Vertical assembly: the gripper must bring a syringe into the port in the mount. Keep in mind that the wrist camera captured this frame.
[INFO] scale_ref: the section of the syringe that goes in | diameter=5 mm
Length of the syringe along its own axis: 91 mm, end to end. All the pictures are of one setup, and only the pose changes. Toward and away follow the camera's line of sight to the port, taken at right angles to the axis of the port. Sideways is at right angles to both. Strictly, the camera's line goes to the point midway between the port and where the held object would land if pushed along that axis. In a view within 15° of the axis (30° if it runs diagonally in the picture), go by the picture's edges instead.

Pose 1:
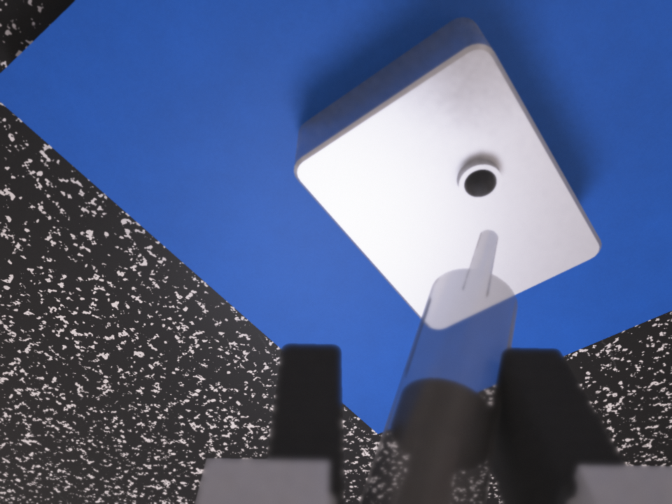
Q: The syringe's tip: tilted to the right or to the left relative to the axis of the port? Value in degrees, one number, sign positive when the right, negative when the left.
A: +19
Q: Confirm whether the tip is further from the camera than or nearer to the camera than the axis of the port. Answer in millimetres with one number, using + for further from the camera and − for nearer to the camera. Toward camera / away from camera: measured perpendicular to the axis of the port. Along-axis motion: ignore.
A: -2.4
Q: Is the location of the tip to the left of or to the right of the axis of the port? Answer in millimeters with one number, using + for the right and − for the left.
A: -2.4
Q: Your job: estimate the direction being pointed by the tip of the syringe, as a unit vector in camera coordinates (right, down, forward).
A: [0.34, -0.60, 0.72]

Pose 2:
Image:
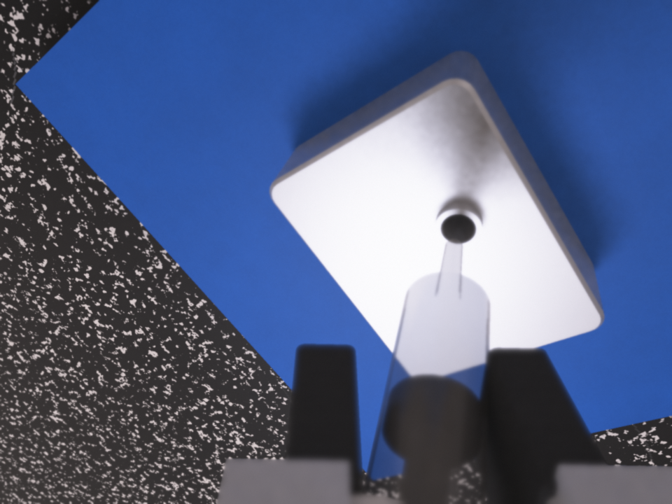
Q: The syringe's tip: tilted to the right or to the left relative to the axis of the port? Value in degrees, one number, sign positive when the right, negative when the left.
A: 0
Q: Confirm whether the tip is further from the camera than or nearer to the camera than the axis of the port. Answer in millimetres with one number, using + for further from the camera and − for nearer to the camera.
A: +0.5
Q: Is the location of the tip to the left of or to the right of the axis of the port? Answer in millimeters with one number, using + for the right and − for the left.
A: -0.5
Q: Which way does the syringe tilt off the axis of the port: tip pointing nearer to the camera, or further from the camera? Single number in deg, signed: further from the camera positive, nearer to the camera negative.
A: 0
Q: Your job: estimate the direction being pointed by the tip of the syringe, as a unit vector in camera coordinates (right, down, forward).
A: [0.24, -0.55, 0.80]

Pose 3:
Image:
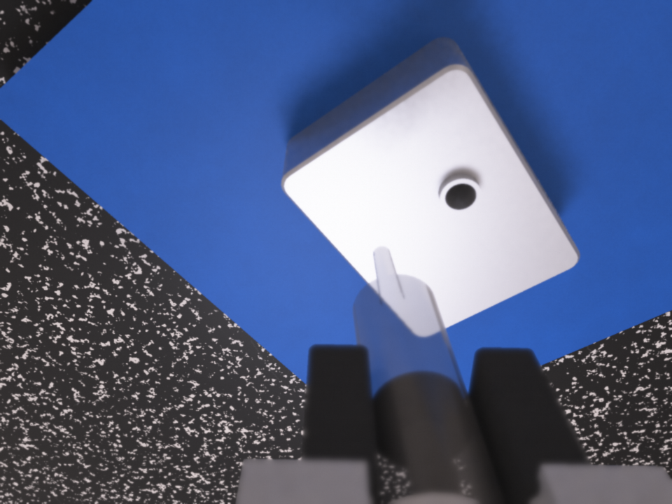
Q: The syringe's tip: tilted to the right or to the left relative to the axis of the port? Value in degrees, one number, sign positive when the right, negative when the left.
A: -5
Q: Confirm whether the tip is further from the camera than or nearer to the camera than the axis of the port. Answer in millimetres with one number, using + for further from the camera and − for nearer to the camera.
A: -5.9
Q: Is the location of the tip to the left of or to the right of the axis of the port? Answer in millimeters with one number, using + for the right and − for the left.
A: -21.6
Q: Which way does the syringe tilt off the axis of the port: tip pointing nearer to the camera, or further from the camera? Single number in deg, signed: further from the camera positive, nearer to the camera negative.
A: +5
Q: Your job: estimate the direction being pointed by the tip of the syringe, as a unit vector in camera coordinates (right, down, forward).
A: [-0.05, -0.51, 0.86]

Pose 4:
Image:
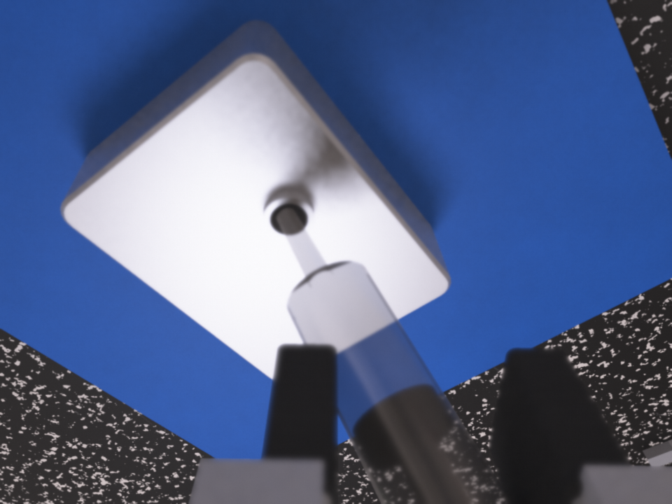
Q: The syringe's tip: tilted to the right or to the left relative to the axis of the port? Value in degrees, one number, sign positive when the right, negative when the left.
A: -21
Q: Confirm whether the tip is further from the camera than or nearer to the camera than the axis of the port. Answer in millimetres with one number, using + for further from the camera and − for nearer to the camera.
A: -1.8
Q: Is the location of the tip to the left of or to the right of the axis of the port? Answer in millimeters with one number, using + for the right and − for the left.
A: -0.6
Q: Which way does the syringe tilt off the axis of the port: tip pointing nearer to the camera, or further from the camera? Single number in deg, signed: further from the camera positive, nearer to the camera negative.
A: -13
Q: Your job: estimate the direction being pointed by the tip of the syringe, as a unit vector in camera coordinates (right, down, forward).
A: [-0.42, -0.71, 0.57]

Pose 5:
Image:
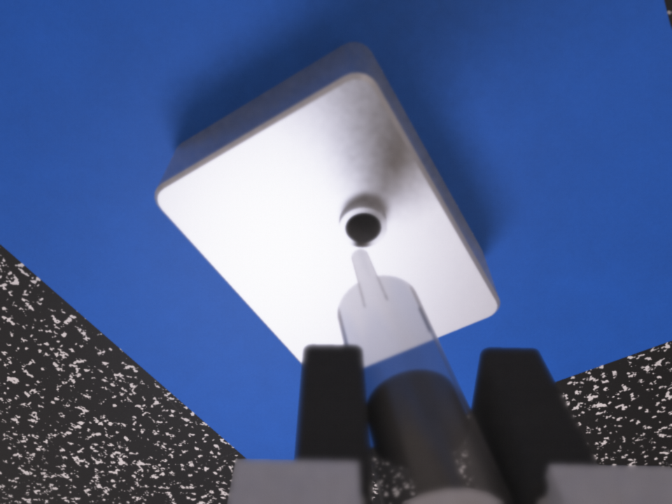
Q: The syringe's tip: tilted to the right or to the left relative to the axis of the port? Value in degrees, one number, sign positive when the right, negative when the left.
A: -8
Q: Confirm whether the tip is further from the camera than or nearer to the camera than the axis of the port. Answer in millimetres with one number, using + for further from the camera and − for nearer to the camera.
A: +6.3
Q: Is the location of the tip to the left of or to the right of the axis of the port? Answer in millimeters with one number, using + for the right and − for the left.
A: -1.2
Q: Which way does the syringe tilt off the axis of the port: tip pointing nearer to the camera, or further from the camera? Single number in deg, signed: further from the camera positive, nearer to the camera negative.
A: +5
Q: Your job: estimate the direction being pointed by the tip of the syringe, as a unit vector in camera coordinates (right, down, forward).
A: [-0.13, -0.50, 0.86]

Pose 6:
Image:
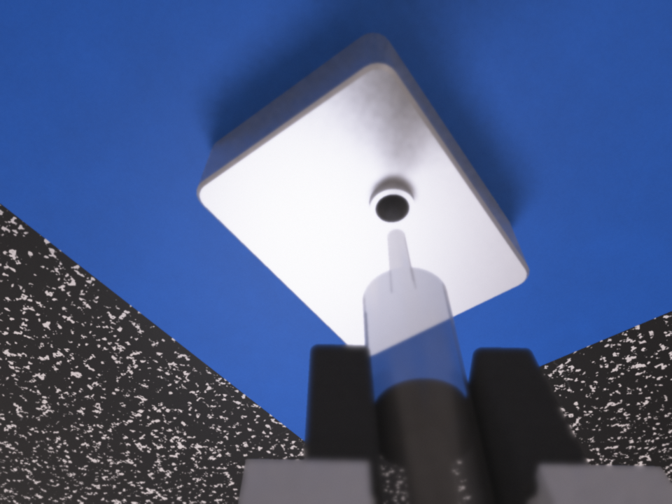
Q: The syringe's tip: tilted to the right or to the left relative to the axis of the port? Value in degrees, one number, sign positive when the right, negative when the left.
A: 0
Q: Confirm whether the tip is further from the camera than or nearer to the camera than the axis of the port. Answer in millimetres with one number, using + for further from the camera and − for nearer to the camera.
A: 0.0
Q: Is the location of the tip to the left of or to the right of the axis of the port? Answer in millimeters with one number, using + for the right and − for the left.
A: 0.0
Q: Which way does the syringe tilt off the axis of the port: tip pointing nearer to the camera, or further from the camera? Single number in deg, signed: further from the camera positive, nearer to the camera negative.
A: 0
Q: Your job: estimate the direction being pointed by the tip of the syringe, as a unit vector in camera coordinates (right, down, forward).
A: [0.01, -0.61, 0.79]

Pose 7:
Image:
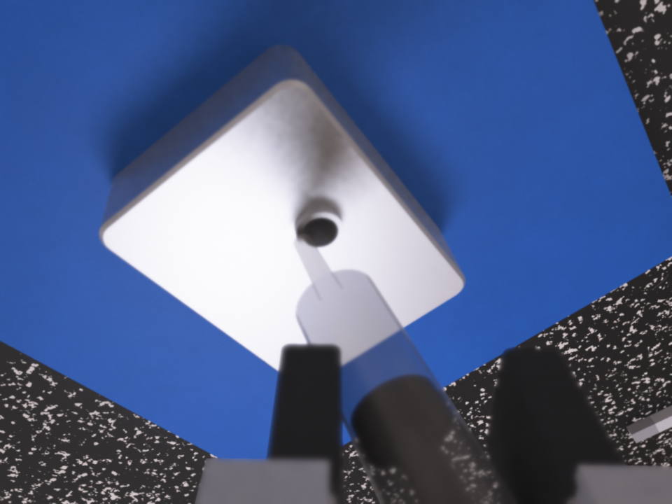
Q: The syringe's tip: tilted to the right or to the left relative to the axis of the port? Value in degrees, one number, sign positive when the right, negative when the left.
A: -11
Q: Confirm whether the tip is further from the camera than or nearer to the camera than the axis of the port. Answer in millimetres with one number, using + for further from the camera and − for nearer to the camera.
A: +0.1
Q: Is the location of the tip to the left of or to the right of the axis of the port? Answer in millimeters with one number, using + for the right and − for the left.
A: -4.4
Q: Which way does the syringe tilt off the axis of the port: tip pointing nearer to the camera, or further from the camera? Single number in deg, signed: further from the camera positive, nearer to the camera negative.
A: -2
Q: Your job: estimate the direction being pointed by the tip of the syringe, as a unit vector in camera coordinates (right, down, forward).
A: [-0.35, -0.58, 0.74]

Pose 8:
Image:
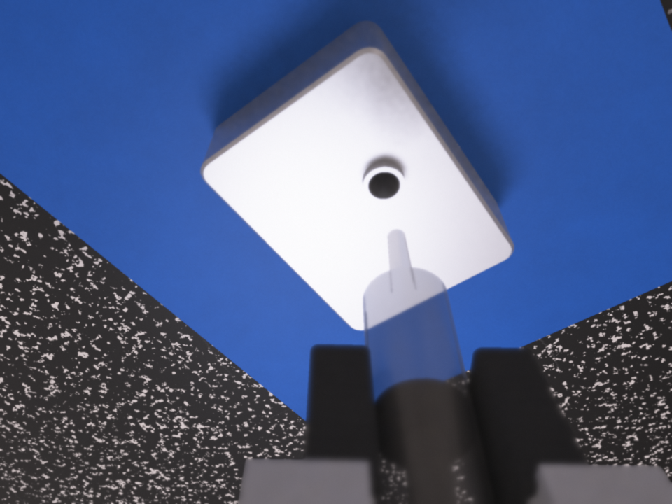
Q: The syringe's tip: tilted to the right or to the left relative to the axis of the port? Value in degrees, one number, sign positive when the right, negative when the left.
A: 0
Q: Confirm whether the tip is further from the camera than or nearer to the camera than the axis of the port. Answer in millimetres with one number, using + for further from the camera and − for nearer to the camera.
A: -0.2
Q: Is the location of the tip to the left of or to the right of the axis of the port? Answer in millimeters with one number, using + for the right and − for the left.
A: +1.3
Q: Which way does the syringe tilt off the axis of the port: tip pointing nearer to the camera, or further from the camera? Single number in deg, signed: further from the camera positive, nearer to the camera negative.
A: 0
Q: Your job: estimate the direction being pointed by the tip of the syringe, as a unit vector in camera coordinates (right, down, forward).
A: [0.01, -0.61, 0.79]
